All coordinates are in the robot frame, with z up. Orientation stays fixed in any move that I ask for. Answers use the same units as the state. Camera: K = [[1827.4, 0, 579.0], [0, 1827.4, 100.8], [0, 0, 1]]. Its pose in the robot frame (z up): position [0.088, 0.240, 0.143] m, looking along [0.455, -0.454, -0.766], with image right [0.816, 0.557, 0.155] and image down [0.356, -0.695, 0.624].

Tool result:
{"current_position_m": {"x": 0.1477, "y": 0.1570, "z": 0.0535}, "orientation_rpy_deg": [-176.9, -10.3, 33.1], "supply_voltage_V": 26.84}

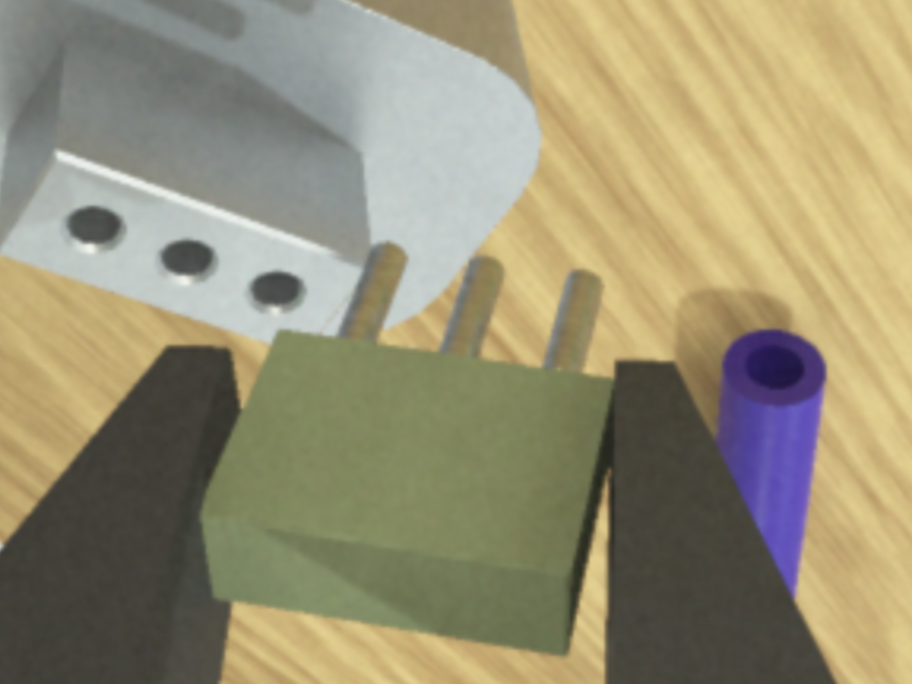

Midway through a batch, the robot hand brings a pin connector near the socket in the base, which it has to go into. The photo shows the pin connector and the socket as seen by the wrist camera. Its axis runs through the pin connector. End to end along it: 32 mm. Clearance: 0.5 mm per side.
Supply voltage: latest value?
26.84 V
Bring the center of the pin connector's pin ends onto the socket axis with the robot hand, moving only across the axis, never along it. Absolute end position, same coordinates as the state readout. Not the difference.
{"x": 0.1280, "y": 0.1439, "z": 0.0535}
